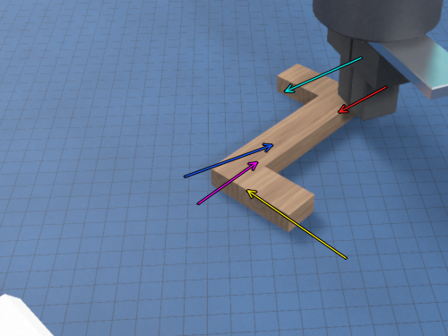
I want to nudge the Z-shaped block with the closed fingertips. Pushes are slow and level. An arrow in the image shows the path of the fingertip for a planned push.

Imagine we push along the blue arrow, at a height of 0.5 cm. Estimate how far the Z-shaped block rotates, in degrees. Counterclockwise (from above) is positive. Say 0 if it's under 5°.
7
